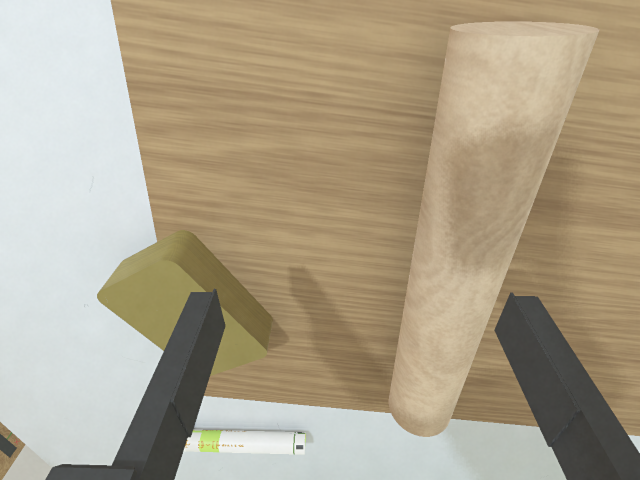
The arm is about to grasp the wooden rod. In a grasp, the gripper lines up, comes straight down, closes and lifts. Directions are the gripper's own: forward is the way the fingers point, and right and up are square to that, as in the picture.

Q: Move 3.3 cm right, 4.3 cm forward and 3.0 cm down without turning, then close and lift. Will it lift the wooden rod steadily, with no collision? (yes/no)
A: yes

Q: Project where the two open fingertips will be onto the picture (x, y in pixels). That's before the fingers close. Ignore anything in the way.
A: (320, 285) and (517, 287)
